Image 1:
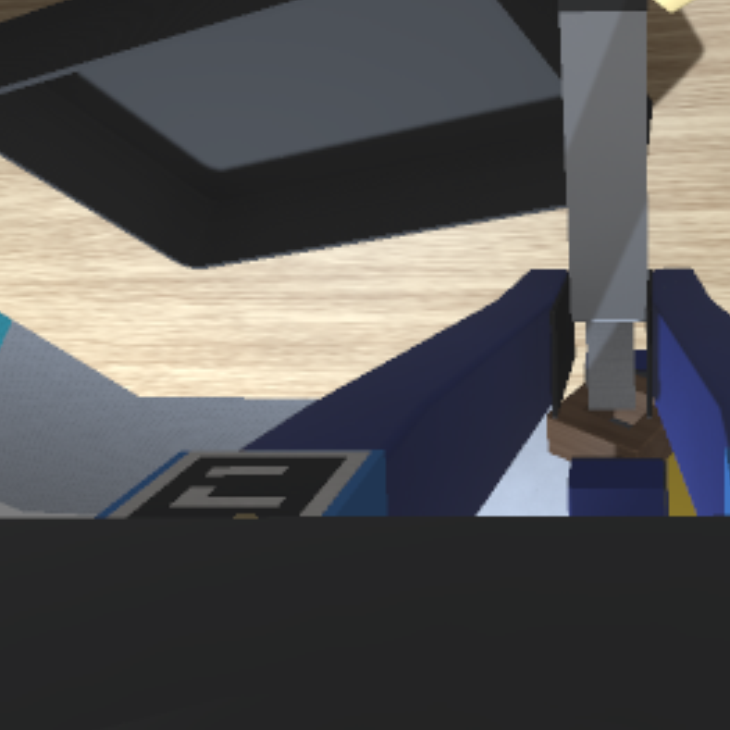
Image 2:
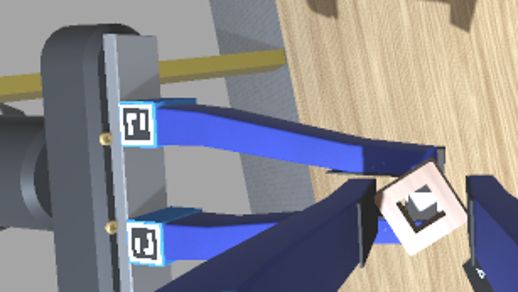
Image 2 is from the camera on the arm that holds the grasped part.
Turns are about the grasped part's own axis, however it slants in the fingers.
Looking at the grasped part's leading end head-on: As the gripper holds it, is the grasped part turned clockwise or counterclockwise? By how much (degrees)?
clockwise, 31°
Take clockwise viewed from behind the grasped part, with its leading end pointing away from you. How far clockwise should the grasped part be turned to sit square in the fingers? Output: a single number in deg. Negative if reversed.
31
